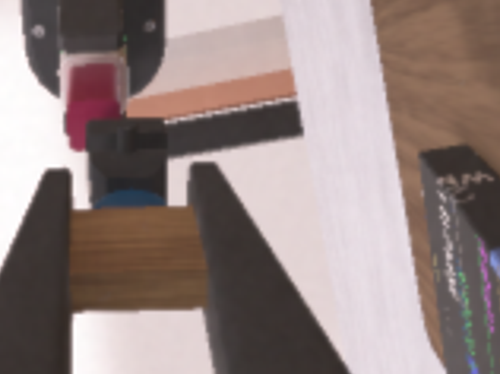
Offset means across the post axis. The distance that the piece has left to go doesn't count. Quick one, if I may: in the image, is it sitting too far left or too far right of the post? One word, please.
right

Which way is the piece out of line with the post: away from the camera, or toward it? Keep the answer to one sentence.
It is out of line away from the camera.
